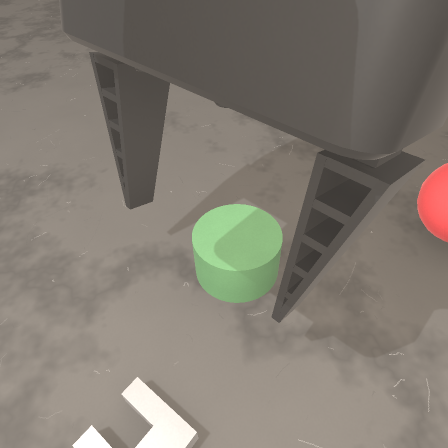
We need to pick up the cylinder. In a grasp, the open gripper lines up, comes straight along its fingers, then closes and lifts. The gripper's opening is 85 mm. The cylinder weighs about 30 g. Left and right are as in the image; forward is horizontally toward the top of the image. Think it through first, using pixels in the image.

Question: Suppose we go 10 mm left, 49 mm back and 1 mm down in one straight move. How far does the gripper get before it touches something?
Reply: Path of the gripper's tip: (202, 249) to (167, 360)
Height above the table: 27 mm to 27 mm
Nothing is in the way.
Answer: All the way
